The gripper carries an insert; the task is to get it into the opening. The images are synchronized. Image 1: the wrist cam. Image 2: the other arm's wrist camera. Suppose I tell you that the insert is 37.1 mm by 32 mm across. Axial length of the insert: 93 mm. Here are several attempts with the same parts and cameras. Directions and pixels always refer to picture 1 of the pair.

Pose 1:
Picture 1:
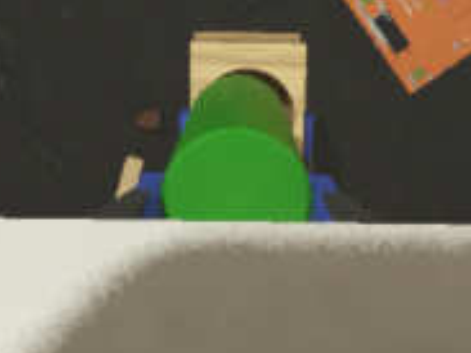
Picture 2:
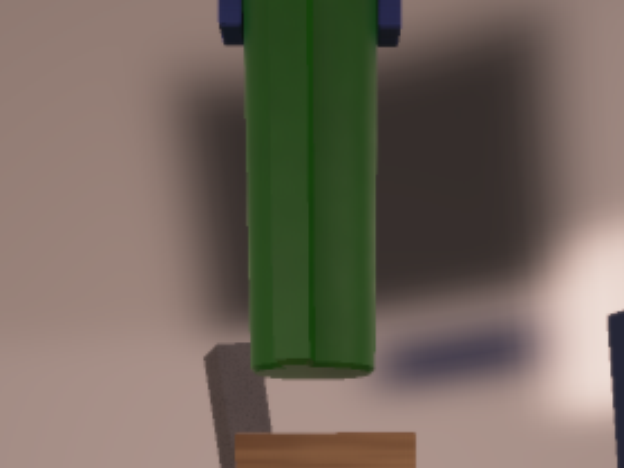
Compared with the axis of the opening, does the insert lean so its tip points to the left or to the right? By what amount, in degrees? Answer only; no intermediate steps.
right, 0.1 degrees
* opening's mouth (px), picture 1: [247, 116]
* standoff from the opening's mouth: 16.0 mm

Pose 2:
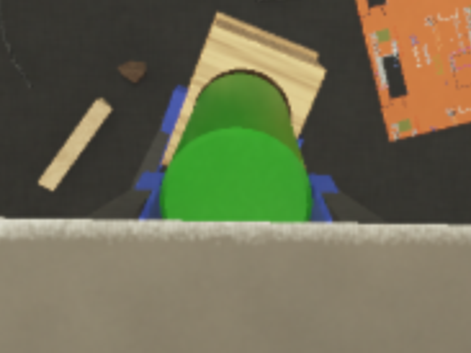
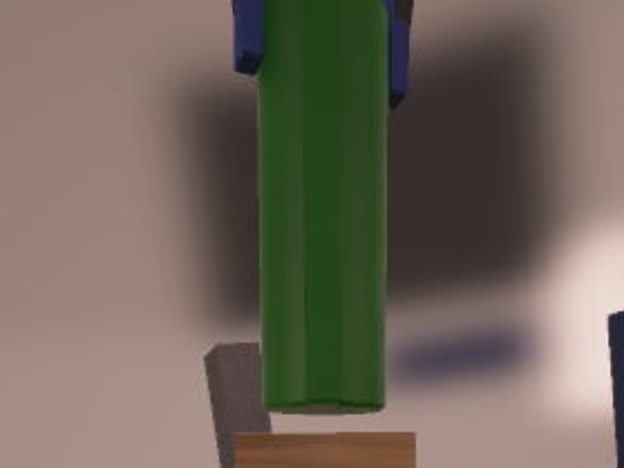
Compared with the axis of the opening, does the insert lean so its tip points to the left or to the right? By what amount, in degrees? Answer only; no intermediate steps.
0.0 degrees
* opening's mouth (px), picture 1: [242, 118]
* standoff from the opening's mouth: 6.6 mm
